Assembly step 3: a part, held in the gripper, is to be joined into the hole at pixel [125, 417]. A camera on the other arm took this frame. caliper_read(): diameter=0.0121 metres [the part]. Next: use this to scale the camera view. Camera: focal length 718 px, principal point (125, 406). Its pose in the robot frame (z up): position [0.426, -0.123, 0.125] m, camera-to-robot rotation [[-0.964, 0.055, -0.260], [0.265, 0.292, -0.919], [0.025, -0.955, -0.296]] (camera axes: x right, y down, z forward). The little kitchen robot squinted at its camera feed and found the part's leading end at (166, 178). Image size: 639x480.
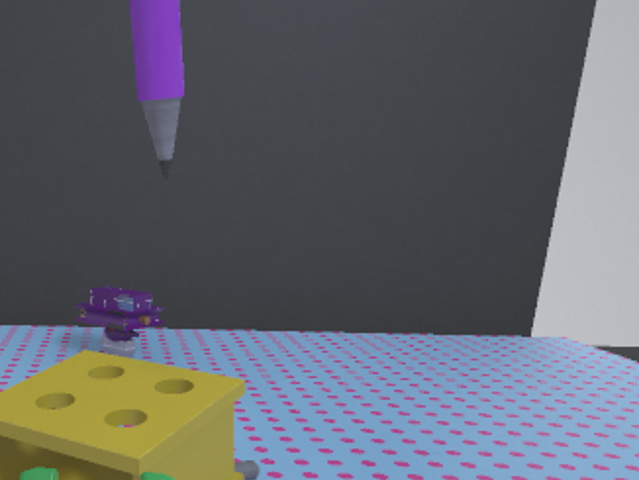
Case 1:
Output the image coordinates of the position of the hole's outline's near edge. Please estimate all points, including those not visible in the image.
(125, 427)

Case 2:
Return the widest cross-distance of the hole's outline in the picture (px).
43

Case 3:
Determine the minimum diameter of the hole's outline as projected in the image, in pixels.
18

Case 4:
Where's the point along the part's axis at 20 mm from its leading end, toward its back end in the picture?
(161, 98)

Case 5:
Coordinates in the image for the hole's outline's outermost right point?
(147, 416)

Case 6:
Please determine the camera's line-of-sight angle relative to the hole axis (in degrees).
65

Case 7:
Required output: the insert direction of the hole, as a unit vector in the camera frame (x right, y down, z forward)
[0.06, 0.91, 0.41]

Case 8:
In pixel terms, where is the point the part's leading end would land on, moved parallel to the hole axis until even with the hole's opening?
(174, 412)

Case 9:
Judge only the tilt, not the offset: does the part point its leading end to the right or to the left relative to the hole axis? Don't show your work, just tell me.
Right

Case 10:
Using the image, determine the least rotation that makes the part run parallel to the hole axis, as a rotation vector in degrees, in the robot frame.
[0, -2, 0]

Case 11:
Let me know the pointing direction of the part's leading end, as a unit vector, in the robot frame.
[-0.15, -0.09, -0.98]

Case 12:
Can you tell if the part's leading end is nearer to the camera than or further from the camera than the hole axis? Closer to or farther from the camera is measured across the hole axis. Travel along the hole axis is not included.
Further

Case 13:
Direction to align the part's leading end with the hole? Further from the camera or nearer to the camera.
Nearer

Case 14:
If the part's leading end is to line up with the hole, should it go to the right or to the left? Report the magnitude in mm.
15 mm left
